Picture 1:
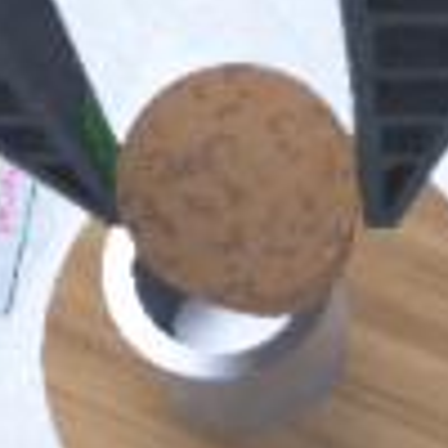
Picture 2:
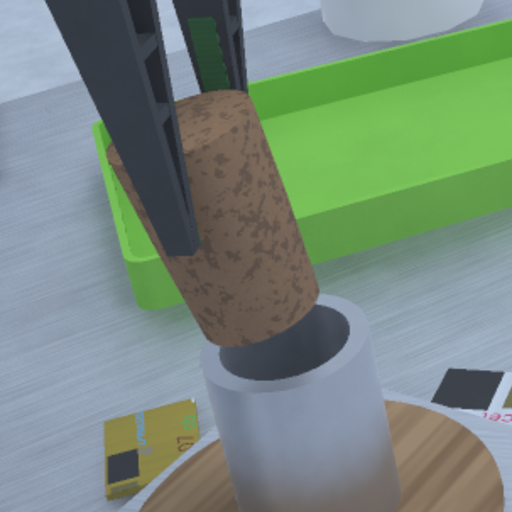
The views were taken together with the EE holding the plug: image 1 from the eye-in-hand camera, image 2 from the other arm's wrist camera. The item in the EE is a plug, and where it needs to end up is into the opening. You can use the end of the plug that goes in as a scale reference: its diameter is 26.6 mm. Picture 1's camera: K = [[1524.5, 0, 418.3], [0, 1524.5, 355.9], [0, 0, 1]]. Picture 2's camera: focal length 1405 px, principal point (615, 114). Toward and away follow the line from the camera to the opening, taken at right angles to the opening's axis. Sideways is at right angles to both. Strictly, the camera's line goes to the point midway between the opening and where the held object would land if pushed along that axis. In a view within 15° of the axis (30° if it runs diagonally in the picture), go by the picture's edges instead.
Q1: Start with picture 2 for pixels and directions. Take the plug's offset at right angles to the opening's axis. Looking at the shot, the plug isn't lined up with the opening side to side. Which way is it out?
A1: Left

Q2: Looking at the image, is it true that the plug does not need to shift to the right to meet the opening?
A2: No

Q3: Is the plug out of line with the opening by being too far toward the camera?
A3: Yes

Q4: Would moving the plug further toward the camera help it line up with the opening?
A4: No

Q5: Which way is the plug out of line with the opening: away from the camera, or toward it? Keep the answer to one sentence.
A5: It is out of line toward the camera.

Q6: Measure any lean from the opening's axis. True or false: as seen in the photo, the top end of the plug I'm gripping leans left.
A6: True

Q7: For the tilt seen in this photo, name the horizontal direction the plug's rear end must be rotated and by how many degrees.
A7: Right, 9°

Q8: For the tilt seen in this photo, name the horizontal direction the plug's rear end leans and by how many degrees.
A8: Left, 9°
